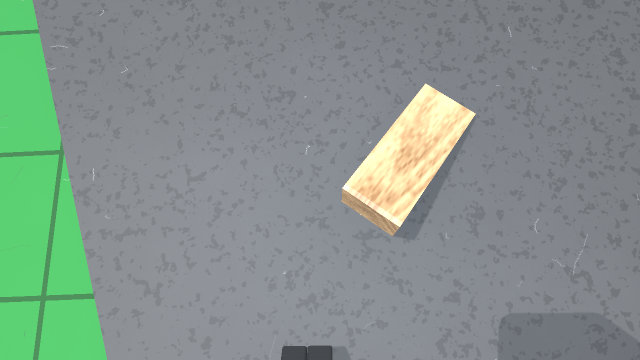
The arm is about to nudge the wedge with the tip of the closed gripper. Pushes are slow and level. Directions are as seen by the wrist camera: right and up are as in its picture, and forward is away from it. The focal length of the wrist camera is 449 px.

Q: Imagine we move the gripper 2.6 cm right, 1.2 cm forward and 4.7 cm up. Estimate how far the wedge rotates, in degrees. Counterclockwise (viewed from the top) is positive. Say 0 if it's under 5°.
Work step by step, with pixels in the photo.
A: The push goes from (307, 352) to (379, 211).
In the photo, it goes mostly up.
The center of mass is at (401, 167).
The push's line passes through the center of mass.
Pushing up, through the center of mass, slides it with almost no turn.
Answer: 0
